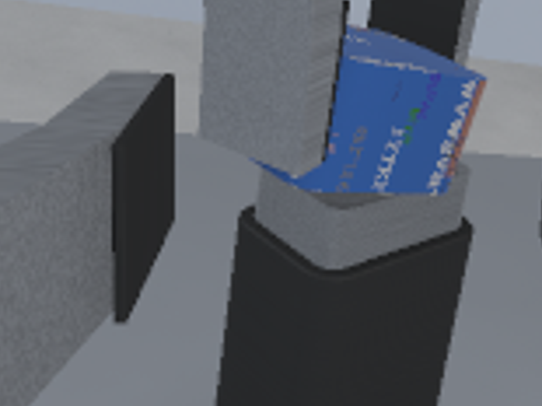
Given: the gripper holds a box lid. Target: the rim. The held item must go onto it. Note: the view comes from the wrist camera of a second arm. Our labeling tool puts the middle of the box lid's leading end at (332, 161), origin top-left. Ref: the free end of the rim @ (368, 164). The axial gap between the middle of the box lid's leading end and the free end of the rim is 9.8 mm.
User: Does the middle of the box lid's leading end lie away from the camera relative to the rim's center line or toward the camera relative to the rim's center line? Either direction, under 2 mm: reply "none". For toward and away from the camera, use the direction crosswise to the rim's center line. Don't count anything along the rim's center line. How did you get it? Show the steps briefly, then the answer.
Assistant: Lower end at (332, 161), rim at (368, 164)
Gap along the axis ≈ 9.8 mm
Pushed straight on, it lands at (325, 204)
Its miss has a component of 46.5 px toward the camera
Scale that way ≈ 2.08 px/mm
Offset = 46.5 / 2.08 = 22.4 mm
Final answer: toward
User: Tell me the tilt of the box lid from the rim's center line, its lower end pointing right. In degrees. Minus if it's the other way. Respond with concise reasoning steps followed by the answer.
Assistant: Lower end at (332, 161)
20 mm back along its center line: (363, 68)
If it were straight, that would be at (346, 68)
The difference has a component of 16.9 px right
At about 5.08 px/mm, that's 16.9 / 5.08 = 3.3 mm
Its top leans asin(3.3 / 20) = 9° that way, so its lower end points left
Final answer: -9
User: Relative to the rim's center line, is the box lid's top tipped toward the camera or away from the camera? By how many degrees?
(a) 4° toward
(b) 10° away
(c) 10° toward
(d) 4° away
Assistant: b
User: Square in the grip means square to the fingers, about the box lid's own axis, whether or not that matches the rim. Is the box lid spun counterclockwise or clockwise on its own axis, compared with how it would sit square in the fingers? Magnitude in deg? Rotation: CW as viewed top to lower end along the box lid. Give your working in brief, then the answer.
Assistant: Across its lower end, its midline runs from (284, 131) to (385, 194)
Square in the fingers, that would run from (269, 131) to (398, 192)
So it's rolled about 19° clockwise
Final answer: 19° clockwise
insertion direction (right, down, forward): [-0.16, 0.94, 0.32]
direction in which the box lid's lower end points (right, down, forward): [-0.32, 0.94, 0.14]
